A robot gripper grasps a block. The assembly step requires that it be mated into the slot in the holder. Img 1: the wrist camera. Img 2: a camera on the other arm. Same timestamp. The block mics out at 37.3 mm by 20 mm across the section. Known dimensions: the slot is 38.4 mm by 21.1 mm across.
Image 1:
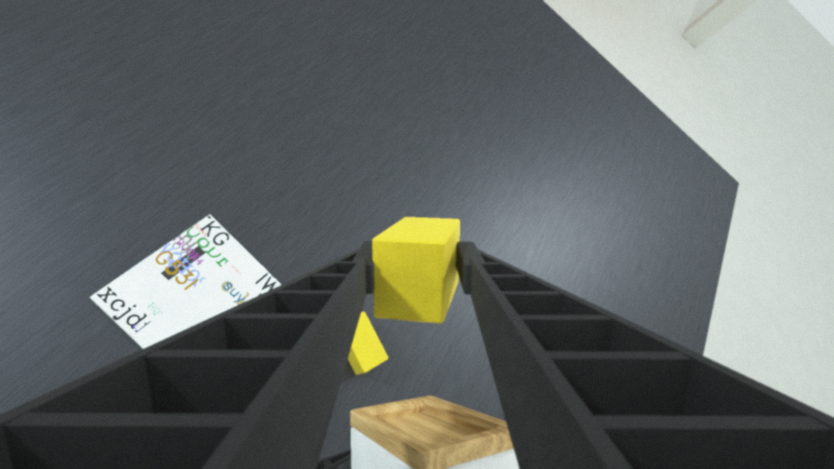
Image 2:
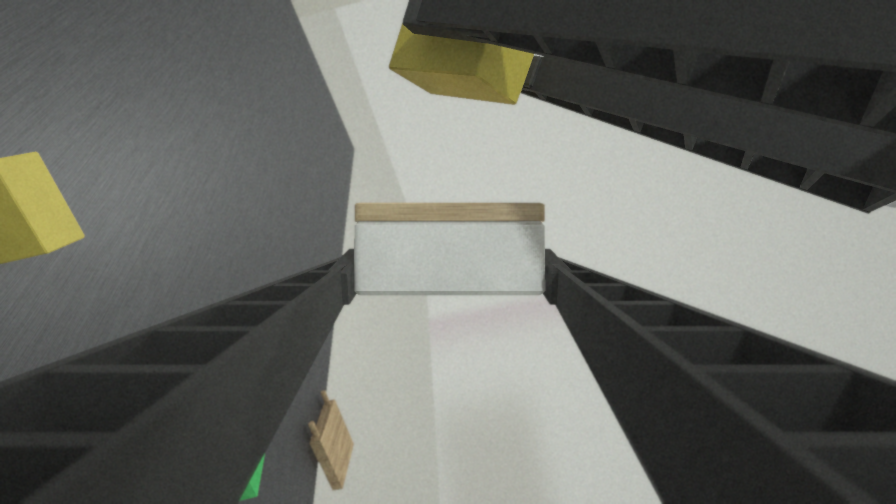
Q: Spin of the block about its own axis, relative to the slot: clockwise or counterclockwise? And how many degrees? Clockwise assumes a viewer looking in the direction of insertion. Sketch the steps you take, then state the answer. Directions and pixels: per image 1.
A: Across its leading end, its midline runs from (392, 296) to (450, 300)
Matched to the slot, that would run from (394, 303) to (445, 293)
So it's rolled about 42° clockwise
Answer: clockwise, 42°

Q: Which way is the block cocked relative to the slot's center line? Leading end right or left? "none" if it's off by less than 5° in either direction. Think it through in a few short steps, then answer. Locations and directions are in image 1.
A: Leading end at (420, 298)
20 mm back along its center line: (421, 237)
If it were straight, that would be at (418, 236)
The difference has a component of 3.1 px right
At about 3.14 px/mm, that's 3.1 / 3.14 = 1.0 mm
Its back end leans asin(1.0 / 20) = 3° that way, so its leading end points left
Answer: none

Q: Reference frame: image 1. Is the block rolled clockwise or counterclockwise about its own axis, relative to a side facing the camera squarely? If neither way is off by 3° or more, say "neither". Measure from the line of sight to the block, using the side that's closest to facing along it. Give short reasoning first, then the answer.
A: Across its leading end, its midline runs from (392, 296) to (450, 300)
Square to the camera, that would run from (391, 298) to (450, 298)
So it's rolled about 11° clockwise
Answer: clockwise

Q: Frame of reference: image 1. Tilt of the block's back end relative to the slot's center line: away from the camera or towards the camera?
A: towards

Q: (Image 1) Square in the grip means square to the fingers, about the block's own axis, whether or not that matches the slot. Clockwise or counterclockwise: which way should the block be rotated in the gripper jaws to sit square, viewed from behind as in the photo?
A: Counterclockwise

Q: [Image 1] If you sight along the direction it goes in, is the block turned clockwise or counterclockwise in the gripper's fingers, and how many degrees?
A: Clockwise, 12 degrees
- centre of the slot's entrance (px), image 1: (427, 417)
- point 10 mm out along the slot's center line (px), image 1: (425, 384)
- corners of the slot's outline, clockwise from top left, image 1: (370, 410), (425, 400), (494, 426), (429, 441)
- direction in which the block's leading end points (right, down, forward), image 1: [0.00, 0.98, 0.22]
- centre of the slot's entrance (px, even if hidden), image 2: (449, 210)
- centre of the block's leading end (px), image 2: (449, 86)
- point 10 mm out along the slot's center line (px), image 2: (449, 176)
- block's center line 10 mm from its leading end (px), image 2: (460, 52)
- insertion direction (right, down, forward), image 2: [0.00, 1.00, -0.01]
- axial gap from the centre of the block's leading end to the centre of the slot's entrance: 36.5 mm
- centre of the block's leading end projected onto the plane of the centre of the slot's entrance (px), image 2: (449, 209)
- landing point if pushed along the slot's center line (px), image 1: (426, 417)
